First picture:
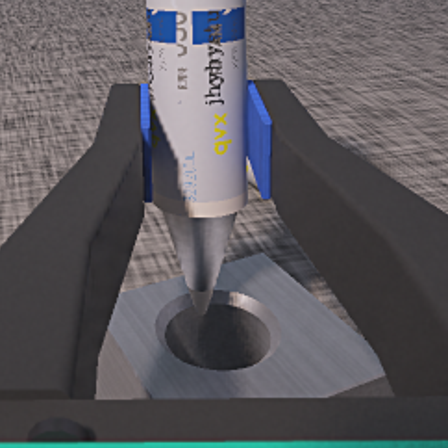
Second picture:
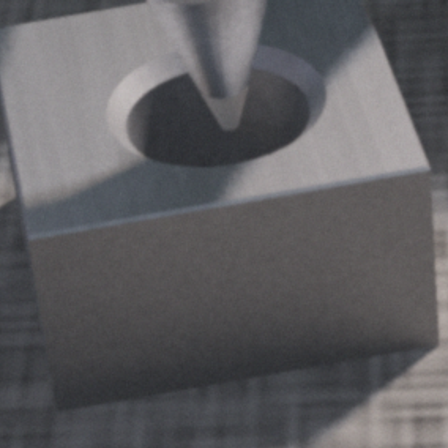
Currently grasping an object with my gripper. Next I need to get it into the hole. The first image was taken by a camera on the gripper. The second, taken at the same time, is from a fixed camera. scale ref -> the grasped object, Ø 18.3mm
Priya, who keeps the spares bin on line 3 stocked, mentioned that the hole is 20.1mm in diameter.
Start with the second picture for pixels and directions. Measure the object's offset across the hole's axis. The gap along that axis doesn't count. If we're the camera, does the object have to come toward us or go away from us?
away from us
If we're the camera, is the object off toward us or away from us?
toward us
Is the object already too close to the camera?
Yes
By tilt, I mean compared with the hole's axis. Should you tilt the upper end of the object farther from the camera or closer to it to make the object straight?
farther
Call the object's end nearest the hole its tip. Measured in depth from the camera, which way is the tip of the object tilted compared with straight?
Away from the camera
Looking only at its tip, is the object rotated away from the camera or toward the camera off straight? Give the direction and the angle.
Away from the camera, 6°
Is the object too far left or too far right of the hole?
right
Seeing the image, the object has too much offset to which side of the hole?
The right
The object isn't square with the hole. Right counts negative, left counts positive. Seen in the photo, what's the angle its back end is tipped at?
2°
